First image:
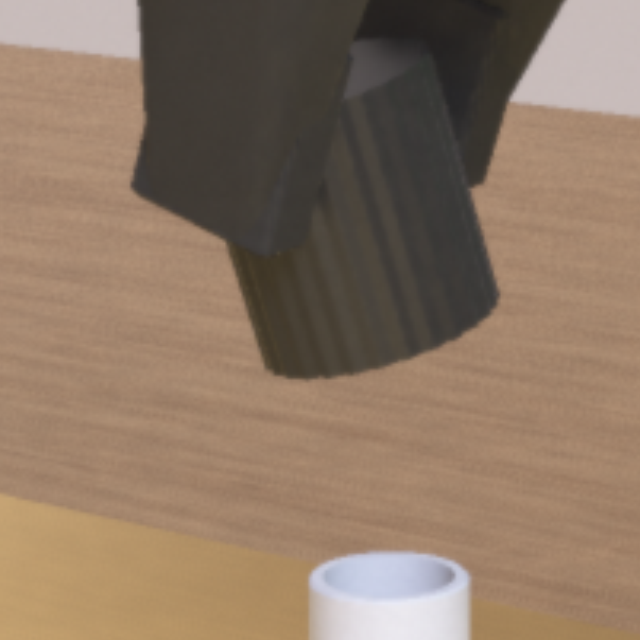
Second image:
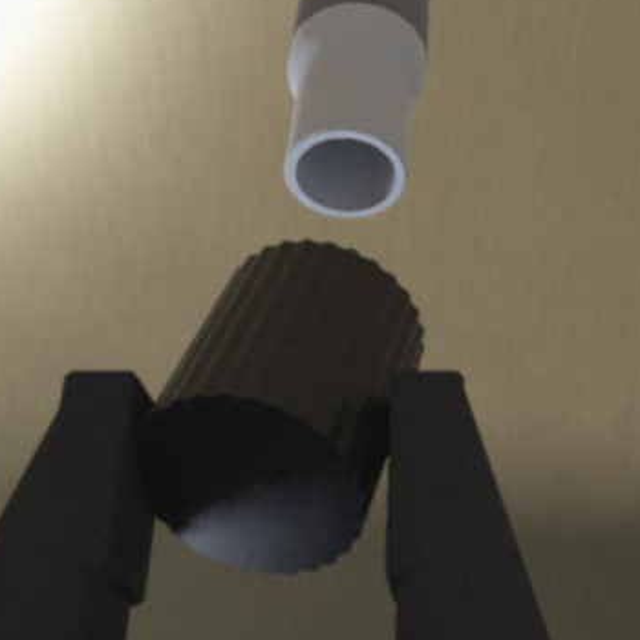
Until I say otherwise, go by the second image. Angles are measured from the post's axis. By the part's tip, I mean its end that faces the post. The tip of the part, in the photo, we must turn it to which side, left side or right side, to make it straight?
left

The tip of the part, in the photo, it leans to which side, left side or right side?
right

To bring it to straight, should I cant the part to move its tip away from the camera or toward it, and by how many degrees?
Tip toward the camera, 9°
